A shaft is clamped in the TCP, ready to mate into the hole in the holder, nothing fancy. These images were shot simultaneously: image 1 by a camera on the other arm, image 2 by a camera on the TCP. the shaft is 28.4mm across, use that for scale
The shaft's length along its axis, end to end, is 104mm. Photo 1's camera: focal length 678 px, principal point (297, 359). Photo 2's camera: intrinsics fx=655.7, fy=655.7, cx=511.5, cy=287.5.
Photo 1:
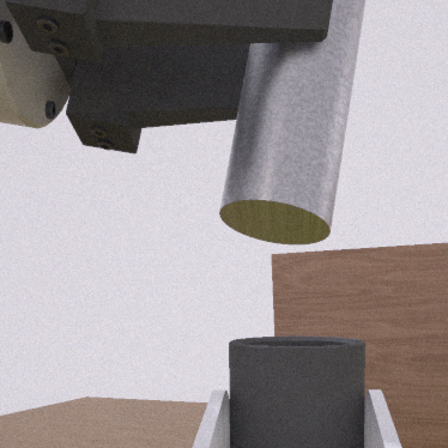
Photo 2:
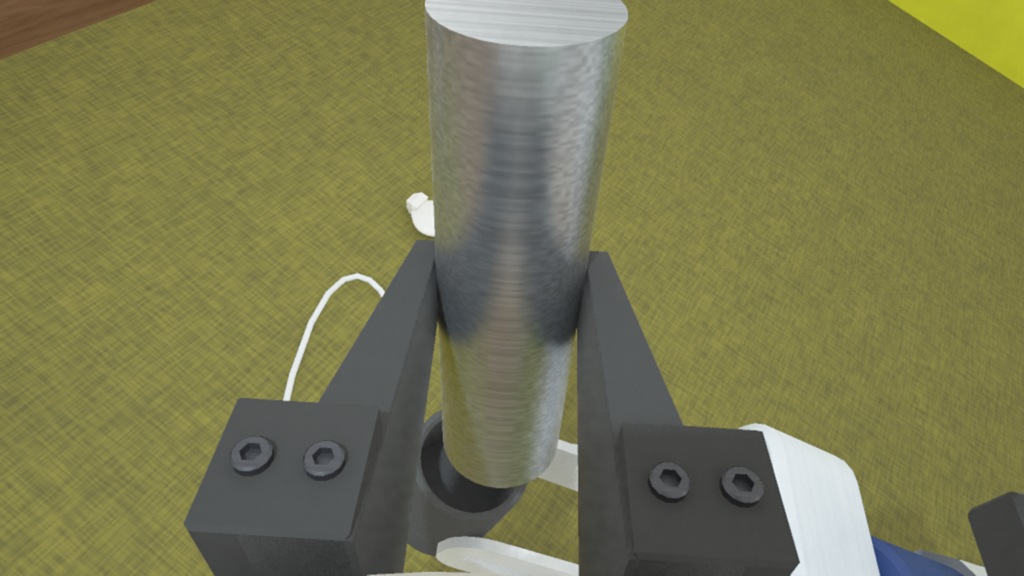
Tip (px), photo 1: (274, 224)
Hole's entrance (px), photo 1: (297, 340)
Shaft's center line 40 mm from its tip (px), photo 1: (298, 81)
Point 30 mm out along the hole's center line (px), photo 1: (297, 222)
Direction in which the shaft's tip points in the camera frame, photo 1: [-0.15, 0.97, -0.18]
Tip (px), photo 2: (500, 436)
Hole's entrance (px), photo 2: (472, 459)
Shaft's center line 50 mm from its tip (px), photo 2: (509, 288)
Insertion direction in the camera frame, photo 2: [-0.31, 0.57, 0.76]
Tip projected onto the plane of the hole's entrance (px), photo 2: (469, 478)
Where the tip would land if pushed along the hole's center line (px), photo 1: (275, 340)
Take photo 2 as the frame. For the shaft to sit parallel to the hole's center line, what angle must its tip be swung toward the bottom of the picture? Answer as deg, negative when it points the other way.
-10
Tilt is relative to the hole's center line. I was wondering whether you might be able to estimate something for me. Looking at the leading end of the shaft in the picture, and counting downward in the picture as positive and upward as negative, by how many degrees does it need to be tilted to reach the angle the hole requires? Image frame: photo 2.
-10°
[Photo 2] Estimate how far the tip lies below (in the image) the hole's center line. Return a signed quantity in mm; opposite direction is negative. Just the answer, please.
6
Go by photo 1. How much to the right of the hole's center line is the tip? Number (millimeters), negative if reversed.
-6
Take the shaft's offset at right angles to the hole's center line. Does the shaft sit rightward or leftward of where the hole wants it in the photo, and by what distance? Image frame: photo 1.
Leftward, 6 mm
